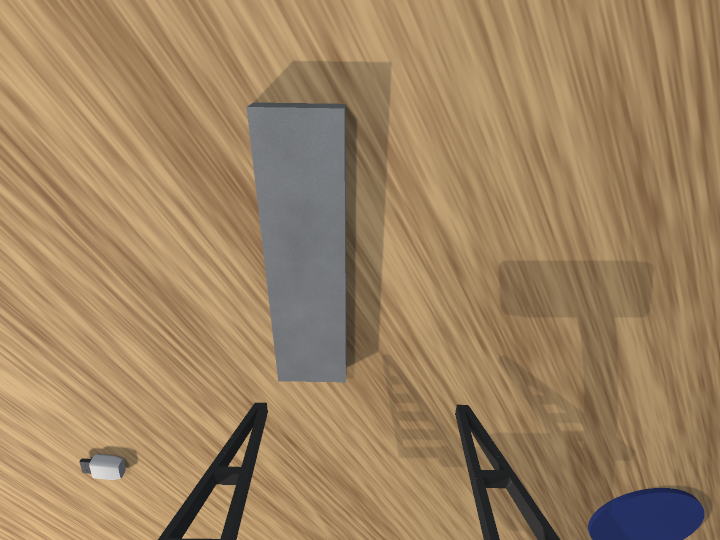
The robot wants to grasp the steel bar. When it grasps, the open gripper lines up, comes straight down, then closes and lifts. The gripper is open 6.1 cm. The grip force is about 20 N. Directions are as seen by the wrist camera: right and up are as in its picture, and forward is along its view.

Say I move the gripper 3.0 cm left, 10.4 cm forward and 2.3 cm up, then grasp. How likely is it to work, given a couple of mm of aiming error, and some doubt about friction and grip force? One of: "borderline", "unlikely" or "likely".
borderline

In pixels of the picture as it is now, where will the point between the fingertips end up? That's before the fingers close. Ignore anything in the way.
(309, 307)
